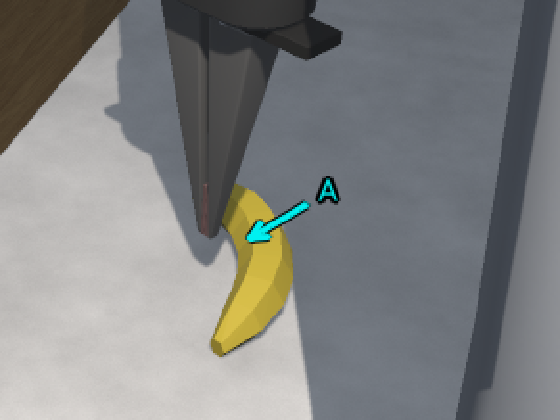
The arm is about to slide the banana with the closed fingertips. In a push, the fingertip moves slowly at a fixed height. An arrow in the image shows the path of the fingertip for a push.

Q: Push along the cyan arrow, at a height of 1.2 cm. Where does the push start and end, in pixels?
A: From (305, 205) to (250, 237)

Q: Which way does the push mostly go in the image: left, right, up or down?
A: left

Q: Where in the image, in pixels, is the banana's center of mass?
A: (251, 253)

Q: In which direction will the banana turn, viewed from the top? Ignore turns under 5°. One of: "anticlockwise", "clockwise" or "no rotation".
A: anticlockwise
